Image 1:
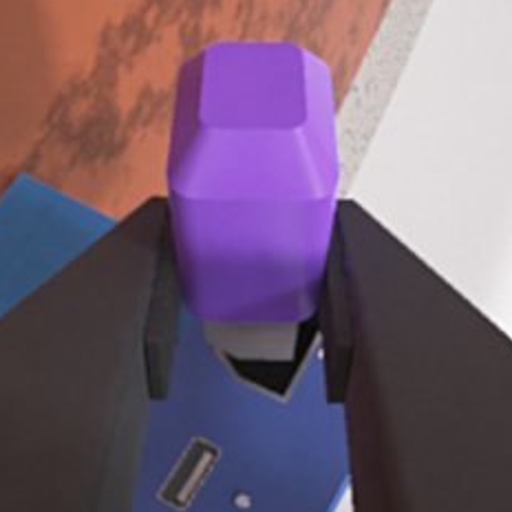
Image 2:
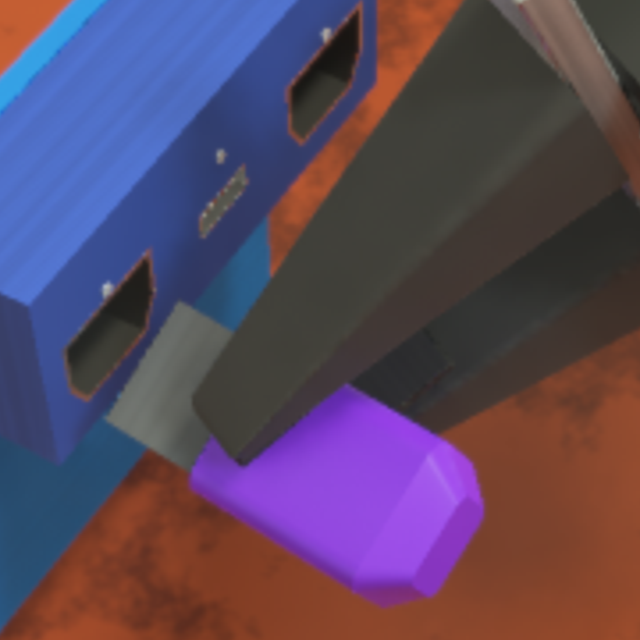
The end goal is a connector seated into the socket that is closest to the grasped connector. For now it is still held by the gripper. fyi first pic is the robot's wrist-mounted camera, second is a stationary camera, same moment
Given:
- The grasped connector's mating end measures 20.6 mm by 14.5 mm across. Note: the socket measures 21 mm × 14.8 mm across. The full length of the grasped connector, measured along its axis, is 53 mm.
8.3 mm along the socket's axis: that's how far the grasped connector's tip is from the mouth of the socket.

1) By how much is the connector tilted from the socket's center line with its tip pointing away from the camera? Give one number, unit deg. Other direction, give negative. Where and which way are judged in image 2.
5

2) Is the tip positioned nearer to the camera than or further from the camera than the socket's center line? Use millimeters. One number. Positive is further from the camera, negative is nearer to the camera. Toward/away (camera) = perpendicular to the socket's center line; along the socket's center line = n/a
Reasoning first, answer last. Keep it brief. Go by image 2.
Image 2: tip at (160, 372), socket at (111, 333)
Image 1: tip at (249, 306), socket at (274, 332)
Let g be the gap along the axis, d the offset away from image 2's camera, and s the offset downward in image 2
s ≈ 2.1 mm
In image 2 it looks 9.1 mm out along the axis: 0.91 g + 0.42 d = 9.1
In image 1 it looks -3.6 mm across the axis (right is positive): -1.0 d + 0.05 s = -3.6
Solving: g = 8.3 mm, d = 3.7 mm
=> 3.7

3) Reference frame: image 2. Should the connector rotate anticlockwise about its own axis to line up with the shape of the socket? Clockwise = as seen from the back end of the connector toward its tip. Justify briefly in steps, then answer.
Across its tip, its midline runs from (124, 431) to (196, 313)
Matched to the socket, that would run from (115, 416) to (204, 329)
So it's rolled about 27° anticlockwise
=> no

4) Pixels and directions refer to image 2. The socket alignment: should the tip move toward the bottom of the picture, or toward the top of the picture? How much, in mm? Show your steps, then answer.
Tip at (160, 372), socket at (111, 333)
Gap along the axis ≈ 8.3 mm
Pushed straight in, it lands at (115, 349)
Its miss has a component of 13.7 px toward the bottom of the picture
Scale that way ≈ 6.68 px/mm
Offset = 13.7 / 6.68 = 2.1 mm
=> up, 2.1 mm

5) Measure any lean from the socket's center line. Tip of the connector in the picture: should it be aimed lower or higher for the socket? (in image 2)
lower

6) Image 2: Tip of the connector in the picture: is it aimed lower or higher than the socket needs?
higher
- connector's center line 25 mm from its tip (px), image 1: (251, 225)
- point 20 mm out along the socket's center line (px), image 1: (268, 286)
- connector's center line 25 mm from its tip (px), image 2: (290, 451)
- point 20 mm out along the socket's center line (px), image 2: (223, 388)
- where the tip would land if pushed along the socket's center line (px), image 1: (253, 323)

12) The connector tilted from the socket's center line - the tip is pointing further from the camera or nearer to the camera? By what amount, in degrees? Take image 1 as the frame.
nearer, 4°
